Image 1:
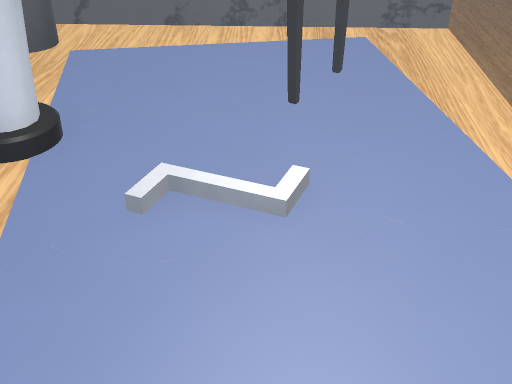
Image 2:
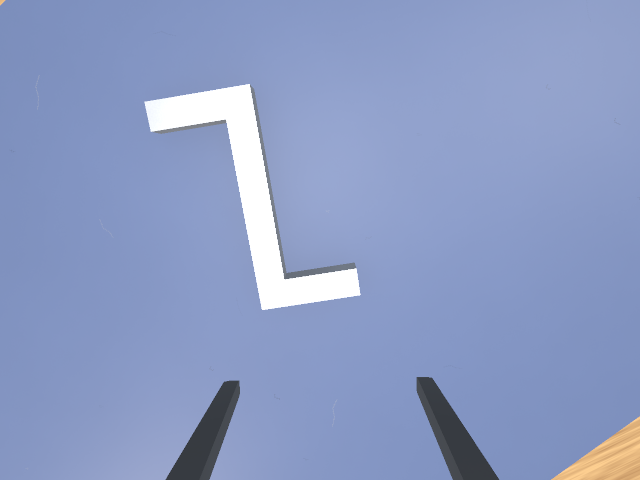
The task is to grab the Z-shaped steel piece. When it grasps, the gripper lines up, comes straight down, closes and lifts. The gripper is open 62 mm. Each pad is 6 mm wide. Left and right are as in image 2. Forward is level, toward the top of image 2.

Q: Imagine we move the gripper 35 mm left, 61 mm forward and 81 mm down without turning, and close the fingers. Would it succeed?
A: Yes

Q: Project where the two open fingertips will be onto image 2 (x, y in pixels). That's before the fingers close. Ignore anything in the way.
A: (197, 197) and (319, 194)
